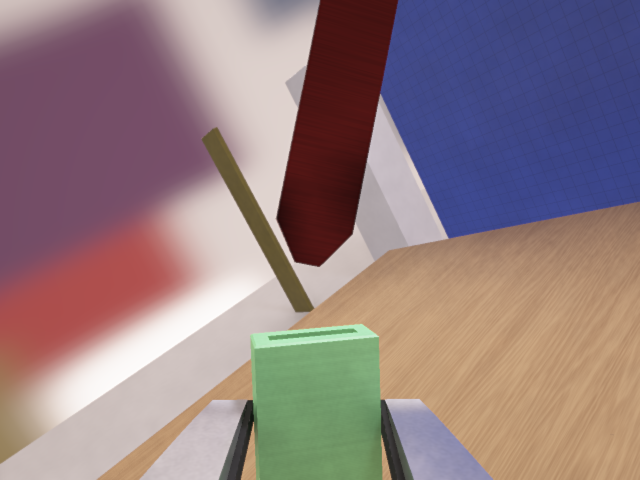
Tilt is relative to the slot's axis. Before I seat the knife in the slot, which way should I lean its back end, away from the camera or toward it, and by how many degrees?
Toward the camera, by 5 degrees.

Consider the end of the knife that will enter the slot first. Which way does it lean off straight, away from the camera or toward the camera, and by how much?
Toward the camera, 5°

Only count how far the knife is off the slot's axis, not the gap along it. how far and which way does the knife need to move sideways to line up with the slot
0.8 mm right

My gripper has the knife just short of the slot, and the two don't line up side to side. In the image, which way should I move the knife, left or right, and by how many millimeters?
Right, 0.8 mm

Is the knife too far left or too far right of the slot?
left

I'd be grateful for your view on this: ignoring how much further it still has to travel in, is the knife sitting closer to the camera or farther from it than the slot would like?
farther

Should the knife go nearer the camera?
Yes

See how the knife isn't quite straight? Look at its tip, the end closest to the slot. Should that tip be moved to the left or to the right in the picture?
Right

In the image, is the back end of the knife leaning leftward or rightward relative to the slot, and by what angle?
Rightward, 13°
